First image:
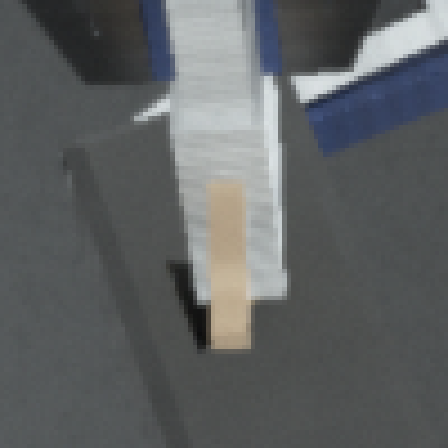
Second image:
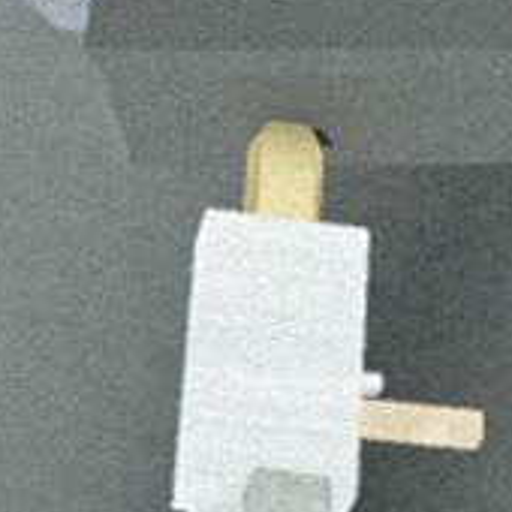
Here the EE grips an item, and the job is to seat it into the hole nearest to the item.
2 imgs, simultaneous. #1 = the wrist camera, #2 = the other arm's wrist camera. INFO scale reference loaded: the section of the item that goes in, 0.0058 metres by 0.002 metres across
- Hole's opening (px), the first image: x=202, y=300
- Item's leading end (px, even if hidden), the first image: x=247, y=280
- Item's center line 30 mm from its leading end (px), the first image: x=217, y=49
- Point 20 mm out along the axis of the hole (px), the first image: x=178, y=150
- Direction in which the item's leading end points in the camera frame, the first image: [-0.02, 0.45, 0.89]
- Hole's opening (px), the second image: x=293, y=139
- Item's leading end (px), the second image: x=289, y=127
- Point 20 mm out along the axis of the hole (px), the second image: x=275, y=364
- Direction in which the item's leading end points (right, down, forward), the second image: [-0.05, -0.84, 0.54]
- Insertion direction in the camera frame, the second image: [-0.04, -0.84, 0.54]
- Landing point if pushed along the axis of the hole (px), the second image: x=290, y=119
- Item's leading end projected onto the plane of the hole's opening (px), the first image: x=248, y=286
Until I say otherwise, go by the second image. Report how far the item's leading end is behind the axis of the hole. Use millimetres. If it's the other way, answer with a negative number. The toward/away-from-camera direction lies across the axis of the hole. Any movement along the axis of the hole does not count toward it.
-3.0
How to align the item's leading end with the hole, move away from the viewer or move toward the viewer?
Away
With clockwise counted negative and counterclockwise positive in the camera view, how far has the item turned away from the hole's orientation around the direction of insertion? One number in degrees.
-17°
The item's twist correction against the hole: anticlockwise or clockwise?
The twist correction is anticlockwise.
